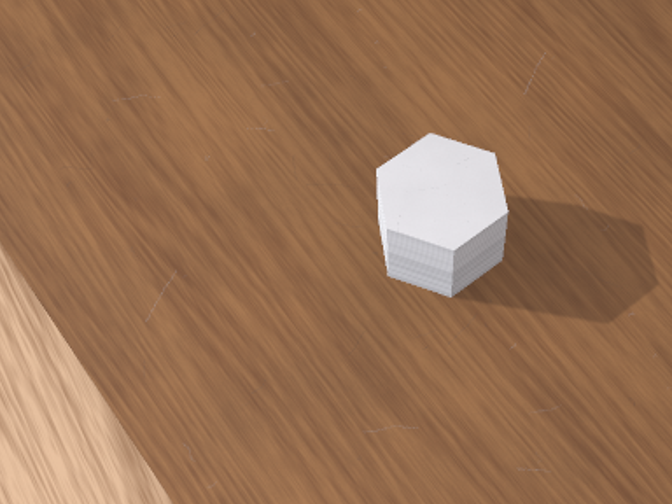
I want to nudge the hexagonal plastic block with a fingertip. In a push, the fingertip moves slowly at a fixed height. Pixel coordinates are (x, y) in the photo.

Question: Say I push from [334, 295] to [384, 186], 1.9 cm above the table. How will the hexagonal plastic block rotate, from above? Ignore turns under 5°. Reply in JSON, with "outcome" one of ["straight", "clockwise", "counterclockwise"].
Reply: {"outcome": "clockwise"}
